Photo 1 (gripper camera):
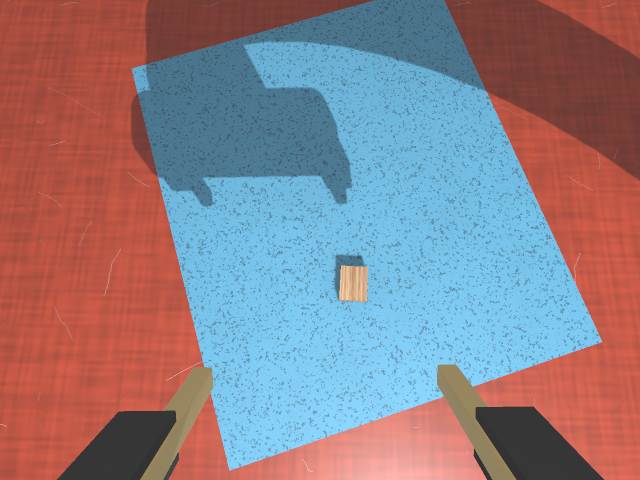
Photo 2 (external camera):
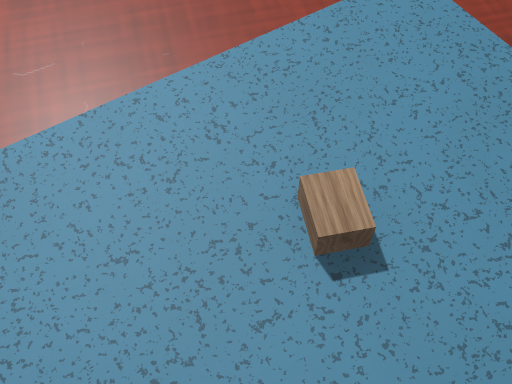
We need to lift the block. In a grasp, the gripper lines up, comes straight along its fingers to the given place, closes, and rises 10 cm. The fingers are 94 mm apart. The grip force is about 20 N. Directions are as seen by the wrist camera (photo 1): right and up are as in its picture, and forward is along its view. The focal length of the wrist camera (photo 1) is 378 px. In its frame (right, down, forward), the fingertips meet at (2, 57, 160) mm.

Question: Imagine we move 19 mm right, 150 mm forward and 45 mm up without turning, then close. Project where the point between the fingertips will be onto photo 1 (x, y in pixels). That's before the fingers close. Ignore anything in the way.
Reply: (345, 254)

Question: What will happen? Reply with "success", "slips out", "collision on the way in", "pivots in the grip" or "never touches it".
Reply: never touches it

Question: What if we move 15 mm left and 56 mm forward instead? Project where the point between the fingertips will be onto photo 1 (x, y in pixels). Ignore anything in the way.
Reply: (298, 340)
